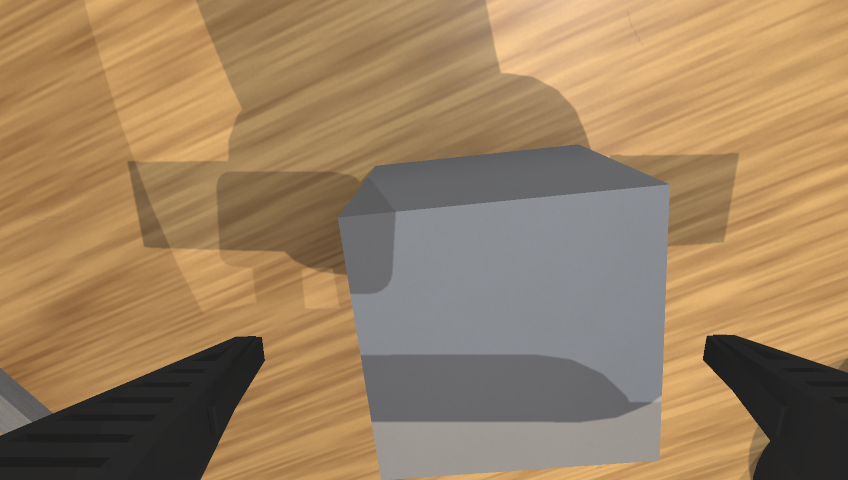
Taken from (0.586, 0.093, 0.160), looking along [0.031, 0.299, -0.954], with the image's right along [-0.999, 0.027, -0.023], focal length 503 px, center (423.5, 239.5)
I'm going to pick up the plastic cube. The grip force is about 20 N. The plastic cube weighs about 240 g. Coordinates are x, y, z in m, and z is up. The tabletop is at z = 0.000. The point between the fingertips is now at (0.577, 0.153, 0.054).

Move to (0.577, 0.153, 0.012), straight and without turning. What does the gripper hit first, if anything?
Nothing

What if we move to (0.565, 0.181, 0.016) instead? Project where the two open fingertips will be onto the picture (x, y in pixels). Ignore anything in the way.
(347, 363) and (668, 362)

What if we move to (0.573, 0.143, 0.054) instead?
(274, 306) and (727, 304)
